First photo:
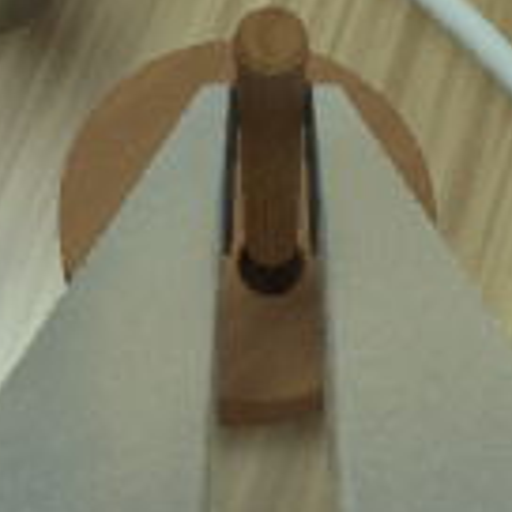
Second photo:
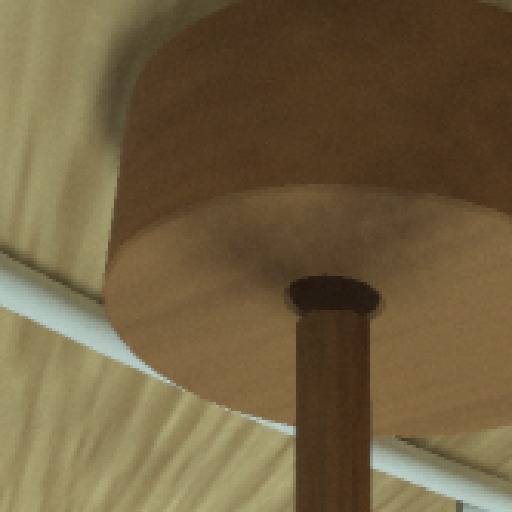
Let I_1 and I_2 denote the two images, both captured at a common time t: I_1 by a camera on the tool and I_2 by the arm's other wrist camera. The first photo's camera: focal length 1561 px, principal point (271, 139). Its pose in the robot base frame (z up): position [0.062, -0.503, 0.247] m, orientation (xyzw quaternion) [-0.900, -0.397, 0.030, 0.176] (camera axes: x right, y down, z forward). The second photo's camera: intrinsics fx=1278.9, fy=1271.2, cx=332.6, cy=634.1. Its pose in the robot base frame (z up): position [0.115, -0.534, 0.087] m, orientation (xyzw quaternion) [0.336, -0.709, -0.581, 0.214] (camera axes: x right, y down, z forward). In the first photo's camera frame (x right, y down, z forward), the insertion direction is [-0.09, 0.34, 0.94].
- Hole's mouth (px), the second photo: (334, 301)

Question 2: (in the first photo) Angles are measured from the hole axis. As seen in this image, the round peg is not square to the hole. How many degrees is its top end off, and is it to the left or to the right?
5 degrees, to the left
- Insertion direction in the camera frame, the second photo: [0.09, -0.97, 0.23]
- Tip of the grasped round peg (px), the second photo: (333, 319)
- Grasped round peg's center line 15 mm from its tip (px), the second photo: (333, 450)
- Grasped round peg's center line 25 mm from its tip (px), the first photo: (271, 188)

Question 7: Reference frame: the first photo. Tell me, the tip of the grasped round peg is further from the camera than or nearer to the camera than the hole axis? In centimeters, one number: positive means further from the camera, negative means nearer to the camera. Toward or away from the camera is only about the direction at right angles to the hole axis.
+0.31

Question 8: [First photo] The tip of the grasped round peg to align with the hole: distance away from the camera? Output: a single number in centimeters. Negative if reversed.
-0.31
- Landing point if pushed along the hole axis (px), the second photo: (333, 315)
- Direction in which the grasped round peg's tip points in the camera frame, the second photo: [0.00, -0.97, 0.23]
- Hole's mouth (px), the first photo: (270, 263)
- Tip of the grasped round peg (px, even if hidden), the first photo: (271, 241)
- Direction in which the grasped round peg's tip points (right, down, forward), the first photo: [0.00, 0.35, 0.94]
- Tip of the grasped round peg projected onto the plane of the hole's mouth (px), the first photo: (270, 242)
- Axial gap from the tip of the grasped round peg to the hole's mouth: 0.04 cm
